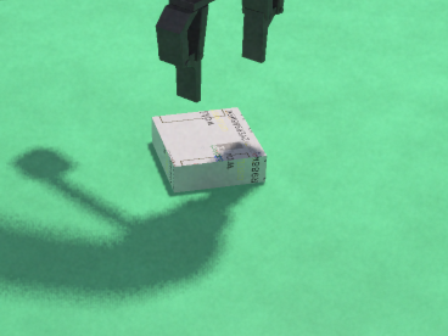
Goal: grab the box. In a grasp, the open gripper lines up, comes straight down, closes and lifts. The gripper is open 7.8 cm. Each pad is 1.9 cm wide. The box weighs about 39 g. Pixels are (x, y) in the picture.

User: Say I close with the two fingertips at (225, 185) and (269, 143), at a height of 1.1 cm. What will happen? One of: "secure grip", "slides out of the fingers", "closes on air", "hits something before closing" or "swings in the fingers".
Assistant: slides out of the fingers
